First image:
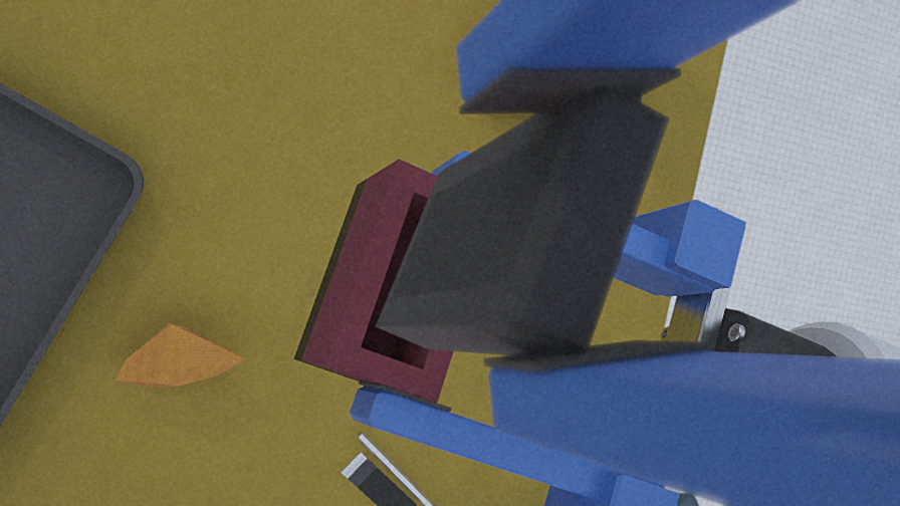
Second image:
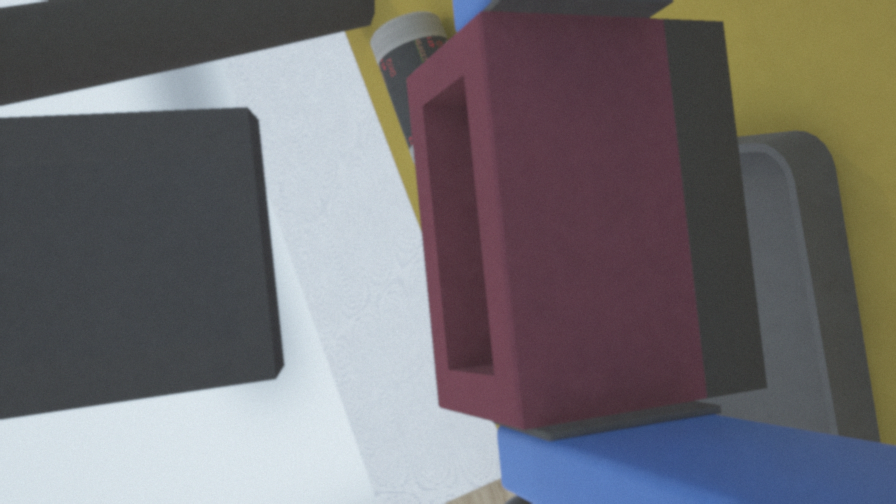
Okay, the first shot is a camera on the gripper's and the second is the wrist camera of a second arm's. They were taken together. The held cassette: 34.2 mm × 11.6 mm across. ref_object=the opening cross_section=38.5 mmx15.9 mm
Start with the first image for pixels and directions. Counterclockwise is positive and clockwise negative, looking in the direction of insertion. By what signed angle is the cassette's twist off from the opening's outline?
-3.3°

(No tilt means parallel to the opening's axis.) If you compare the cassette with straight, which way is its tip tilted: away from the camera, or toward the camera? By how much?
Away from the camera, 3.6 degrees

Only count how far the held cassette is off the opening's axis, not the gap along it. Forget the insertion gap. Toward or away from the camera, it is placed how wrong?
Too much toward the camera

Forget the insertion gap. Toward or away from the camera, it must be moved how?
Away from the camera

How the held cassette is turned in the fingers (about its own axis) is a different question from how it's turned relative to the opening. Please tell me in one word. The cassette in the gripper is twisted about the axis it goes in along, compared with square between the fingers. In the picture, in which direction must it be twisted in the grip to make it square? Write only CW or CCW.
CCW

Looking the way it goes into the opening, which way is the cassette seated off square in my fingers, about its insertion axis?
Clockwise

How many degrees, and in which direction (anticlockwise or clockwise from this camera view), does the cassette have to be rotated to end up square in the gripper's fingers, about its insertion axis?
28.4°, anticlockwise

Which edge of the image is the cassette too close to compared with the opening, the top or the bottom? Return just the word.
top
